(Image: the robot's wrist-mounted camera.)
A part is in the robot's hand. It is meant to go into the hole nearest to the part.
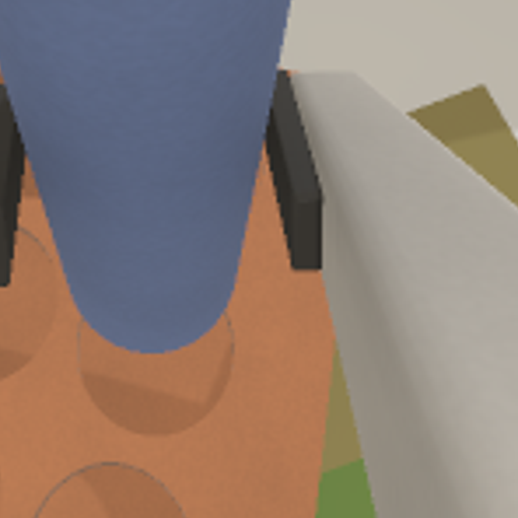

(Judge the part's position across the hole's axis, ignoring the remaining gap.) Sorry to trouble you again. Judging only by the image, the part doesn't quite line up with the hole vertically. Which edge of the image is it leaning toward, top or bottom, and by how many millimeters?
Bottom, 1.3 mm

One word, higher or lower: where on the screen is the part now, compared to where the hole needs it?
lower
